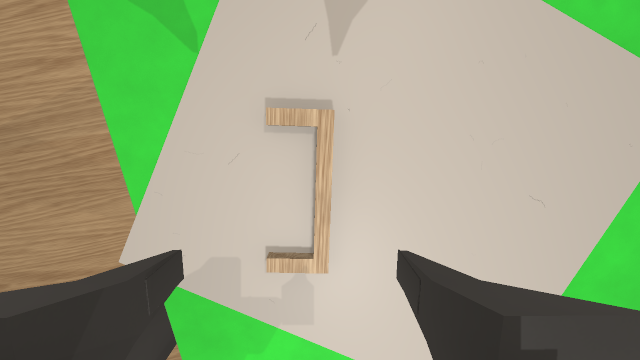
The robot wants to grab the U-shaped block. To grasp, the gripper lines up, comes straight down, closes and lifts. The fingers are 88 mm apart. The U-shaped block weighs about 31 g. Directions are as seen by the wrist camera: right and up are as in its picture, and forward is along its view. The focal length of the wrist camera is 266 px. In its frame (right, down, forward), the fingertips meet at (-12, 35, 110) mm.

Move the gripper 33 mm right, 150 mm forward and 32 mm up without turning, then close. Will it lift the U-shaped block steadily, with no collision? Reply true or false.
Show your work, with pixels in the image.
Open fingertips: (296, 182) and (386, 183)
Their height above the table: 5 mm
Way in: clear.
The fingers overlap it by 9 mm from their tips.
Width at the pads: 15 mm
Once gripped, the pads press on it head-on.
Weight: about 31 g
Center of mass: (311, 194), 16 mm horizontally from the middle of where it's gripped
The pads can hold that.
Answer: true

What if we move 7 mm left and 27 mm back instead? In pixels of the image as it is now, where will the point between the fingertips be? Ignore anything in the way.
(257, 291)

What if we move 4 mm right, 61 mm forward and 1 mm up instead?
(307, 232)
